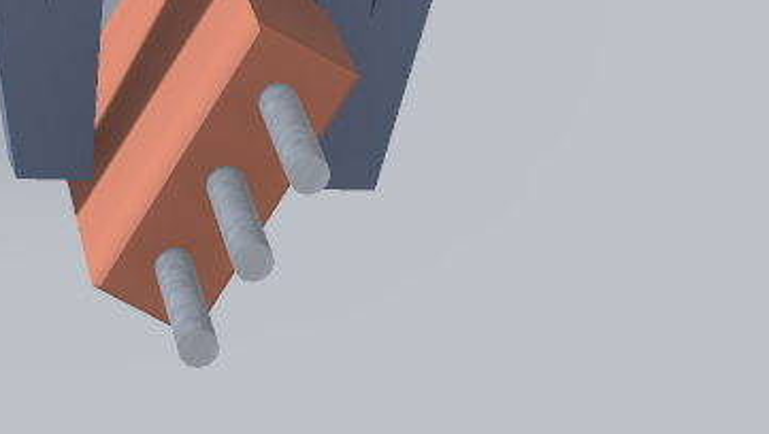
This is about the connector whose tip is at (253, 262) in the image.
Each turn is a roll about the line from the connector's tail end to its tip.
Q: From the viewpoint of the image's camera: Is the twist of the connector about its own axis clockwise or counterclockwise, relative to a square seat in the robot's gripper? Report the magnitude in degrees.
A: 27° clockwise
